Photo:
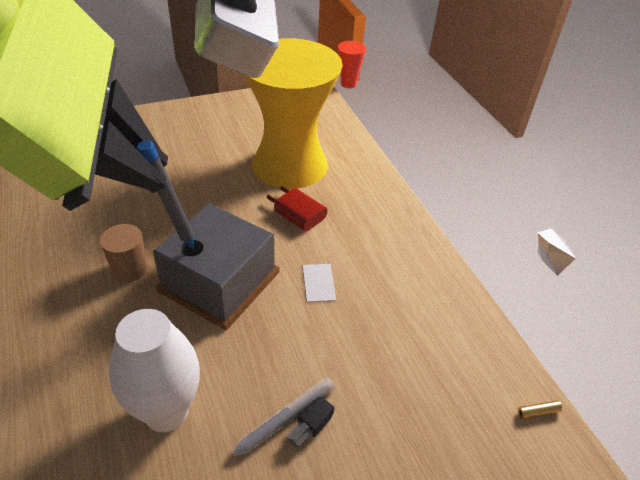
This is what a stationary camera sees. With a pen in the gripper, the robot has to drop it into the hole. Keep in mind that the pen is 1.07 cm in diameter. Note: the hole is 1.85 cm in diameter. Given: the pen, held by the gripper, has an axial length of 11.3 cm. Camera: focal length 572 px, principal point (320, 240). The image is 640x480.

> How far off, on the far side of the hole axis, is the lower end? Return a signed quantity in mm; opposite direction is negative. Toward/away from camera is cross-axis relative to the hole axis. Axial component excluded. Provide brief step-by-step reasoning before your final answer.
Lower end at (193, 249), hole at (191, 248)
Gap along the axis ≈ 1.1 mm
Pushed straight in, it lands at (193, 250)
Its miss has a component of 2.7 px to the near side
Scale that way ≈ 0.9 px/mm
Offset = 2.7 / 0.9 = 3.0 mm
Answer: -3.0
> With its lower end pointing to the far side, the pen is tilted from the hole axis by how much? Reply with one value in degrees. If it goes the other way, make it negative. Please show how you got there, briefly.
Lower end at (193, 249)
50 mm back along its center line: (174, 208)
If it were straight, that would be at (185, 201)
The difference has a component of 4.3 px to the near side
At about 0.91 px/mm, that's 4.3 / 0.91 = 4.7 mm
Its tail end leans asin(4.7 / 50) = 5° that way, so its lower end points to the far side
Answer: +5
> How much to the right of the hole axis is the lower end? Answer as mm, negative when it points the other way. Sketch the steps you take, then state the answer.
Lower end at (193, 249), hole at (191, 248)
Gap along the axis ≈ 1.1 mm
Pushed straight in, it lands at (193, 250)
Its miss has a component of 0.9 px right
Scale that way ≈ 1.29 px/mm
Offset = 0.9 / 1.29 = 0.7 mm
Answer: +0.7
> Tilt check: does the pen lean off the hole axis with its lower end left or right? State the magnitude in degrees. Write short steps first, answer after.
Lower end at (193, 249)
50 mm back along its center line: (174, 208)
If it were straight, that would be at (185, 201)
The difference has a component of 12.6 px left
At about 1.42 px/mm, that's 12.6 / 1.42 = 8.9 mm
Its tail end leans asin(8.9 / 50) = 10° that way, so its lower end points right
Answer: right, 10°
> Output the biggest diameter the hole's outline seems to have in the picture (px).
24 px
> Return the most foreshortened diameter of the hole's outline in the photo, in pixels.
16 px
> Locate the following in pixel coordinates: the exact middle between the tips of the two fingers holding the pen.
(160, 174)
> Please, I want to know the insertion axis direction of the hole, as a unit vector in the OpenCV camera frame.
[-0.05, 0.70, 0.71]
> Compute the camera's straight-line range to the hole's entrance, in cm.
46.5 cm
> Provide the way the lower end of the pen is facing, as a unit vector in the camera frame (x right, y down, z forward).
[0.10, 0.60, 0.80]
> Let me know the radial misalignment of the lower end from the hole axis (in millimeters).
3.0 mm
